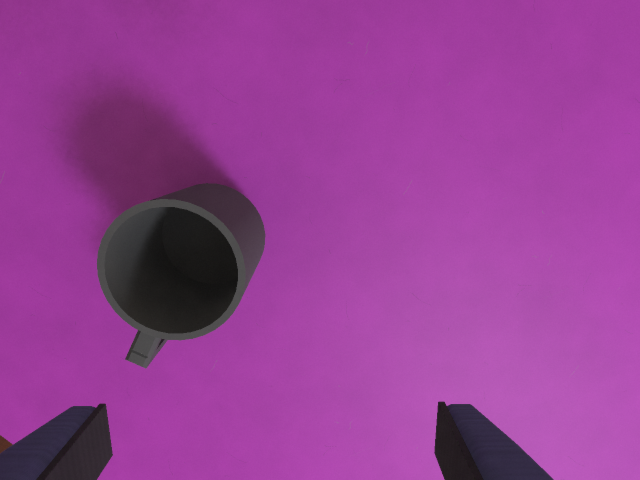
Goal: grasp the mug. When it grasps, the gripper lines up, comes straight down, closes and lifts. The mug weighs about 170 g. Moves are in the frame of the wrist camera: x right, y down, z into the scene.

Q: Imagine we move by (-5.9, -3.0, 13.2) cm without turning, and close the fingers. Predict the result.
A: It's held firmly, and lifts cleanly.

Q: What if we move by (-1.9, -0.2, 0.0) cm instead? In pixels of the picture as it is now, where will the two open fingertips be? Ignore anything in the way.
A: (27, 420) and (353, 418)

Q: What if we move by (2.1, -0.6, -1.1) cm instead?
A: (183, 425) and (551, 422)

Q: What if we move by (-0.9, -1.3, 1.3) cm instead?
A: (99, 358) and (387, 357)

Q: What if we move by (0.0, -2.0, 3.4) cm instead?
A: (166, 316) and (405, 315)
